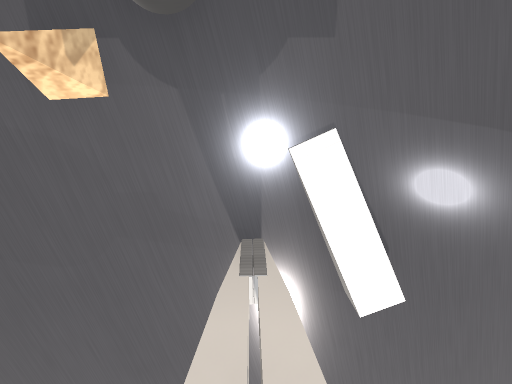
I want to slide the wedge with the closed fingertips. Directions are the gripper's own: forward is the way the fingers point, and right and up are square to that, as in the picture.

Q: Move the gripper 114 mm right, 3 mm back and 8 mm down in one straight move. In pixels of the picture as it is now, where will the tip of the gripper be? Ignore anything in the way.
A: (418, 259)

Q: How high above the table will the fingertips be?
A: 12 mm

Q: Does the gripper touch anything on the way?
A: Yes

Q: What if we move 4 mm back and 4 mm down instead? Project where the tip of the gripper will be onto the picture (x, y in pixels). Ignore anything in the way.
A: (252, 258)

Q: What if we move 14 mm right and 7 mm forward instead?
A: (271, 244)

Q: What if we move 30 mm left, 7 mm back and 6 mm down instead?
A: (206, 265)
